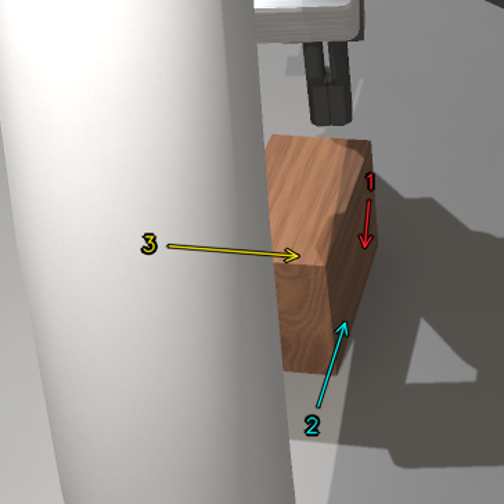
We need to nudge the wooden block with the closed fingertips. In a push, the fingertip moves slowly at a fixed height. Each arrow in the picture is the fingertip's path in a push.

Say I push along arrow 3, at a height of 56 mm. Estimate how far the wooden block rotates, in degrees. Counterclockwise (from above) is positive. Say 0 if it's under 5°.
37
